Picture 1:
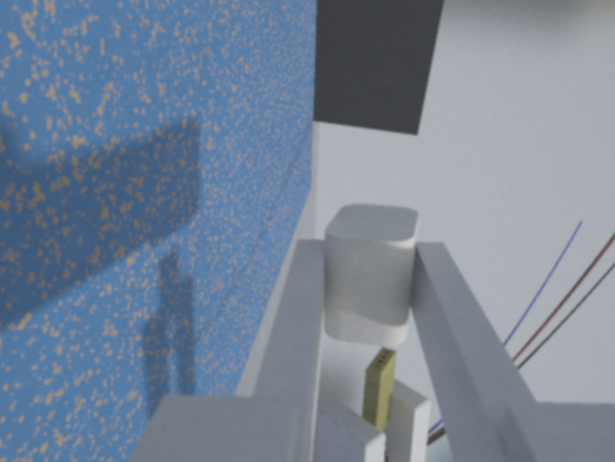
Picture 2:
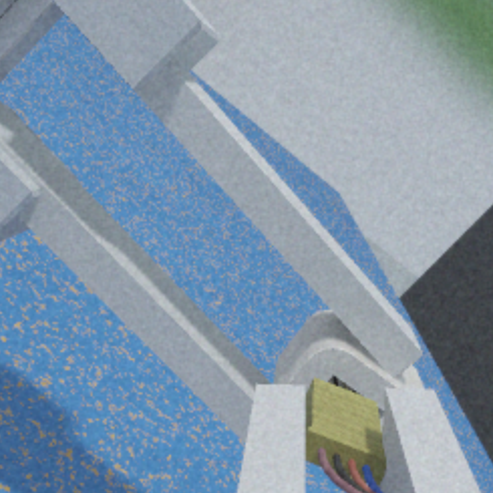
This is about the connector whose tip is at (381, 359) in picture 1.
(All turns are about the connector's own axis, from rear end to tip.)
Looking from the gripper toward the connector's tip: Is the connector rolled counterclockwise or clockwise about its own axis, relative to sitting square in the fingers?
Clockwise
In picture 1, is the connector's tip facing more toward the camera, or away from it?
Toward
